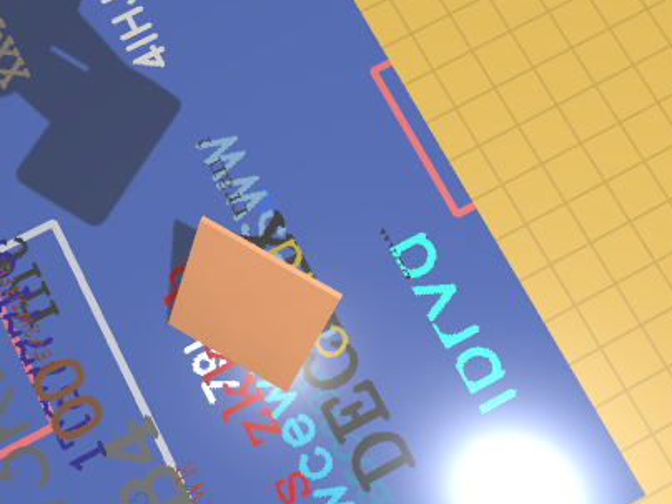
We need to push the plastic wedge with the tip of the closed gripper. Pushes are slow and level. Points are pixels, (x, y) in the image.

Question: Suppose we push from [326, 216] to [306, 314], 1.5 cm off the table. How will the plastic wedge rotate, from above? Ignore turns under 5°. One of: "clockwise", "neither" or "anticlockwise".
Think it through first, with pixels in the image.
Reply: In the image, it goes mostly down.
The center of mass is at [256, 299].
The push's line passes right of the center of mass.
Pushing down, right of the center of mass, turns it clockwise.
Answer: clockwise
